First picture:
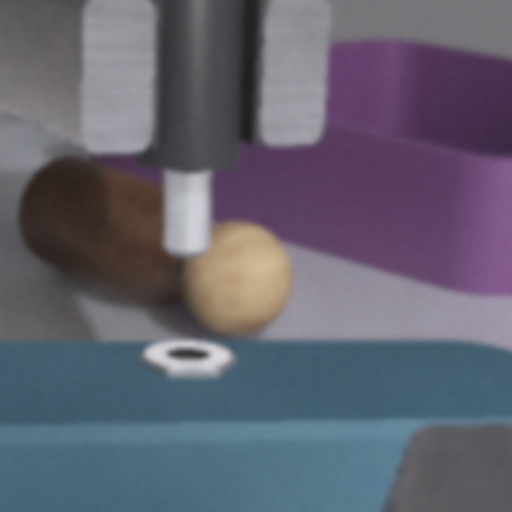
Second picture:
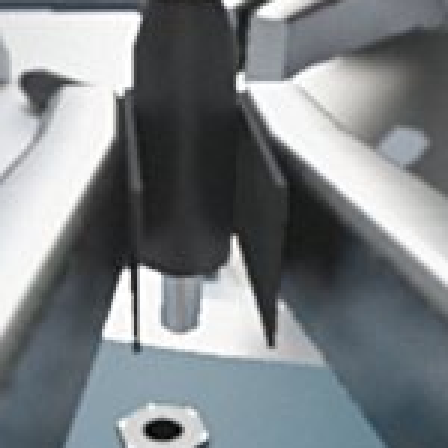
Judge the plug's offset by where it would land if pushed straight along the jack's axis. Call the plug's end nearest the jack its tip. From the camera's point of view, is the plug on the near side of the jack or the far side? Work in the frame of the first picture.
The near side.
